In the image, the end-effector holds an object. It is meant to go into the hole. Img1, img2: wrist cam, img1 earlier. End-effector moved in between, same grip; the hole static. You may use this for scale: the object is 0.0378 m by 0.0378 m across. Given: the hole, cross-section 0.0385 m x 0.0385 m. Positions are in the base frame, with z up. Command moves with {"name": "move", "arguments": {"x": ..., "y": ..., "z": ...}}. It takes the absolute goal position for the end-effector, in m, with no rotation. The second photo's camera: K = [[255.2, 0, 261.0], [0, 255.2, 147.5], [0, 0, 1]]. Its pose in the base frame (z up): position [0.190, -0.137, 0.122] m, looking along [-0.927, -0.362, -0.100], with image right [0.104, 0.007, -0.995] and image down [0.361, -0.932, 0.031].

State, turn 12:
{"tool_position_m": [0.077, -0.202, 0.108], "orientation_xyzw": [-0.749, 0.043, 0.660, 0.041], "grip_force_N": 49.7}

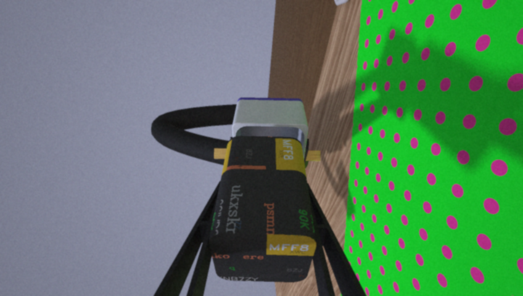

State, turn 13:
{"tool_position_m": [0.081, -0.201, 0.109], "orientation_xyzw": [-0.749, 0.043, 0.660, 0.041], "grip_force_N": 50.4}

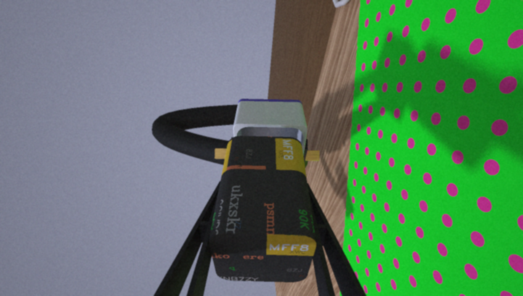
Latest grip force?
50.4 N
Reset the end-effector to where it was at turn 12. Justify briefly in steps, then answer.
Now at [0.081, -0.201, 0.109]
Move by [-0.004, -0.001, -0.001]
x: 0.081 - 0.004 = 0.077
y: -0.201 - 0.001 = -0.202
z: 0.109 - 0.001 = 0.108
=> {"name": "move", "arguments": {"x": 0.077, "y": -0.202, "z": 0.108}}
